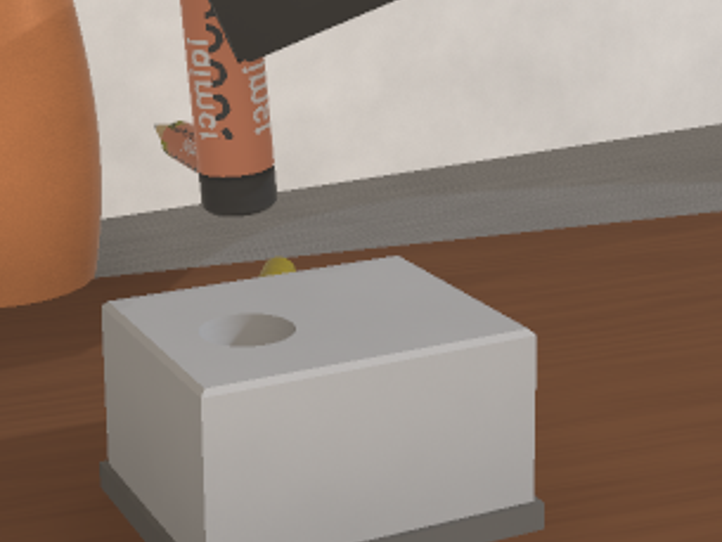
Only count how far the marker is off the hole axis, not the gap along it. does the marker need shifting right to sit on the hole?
yes
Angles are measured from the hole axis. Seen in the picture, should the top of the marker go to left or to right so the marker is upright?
right
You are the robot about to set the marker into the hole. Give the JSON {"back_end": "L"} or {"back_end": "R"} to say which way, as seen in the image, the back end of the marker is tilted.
{"back_end": "L"}
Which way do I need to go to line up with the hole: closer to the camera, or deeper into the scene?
Closer to the camera.
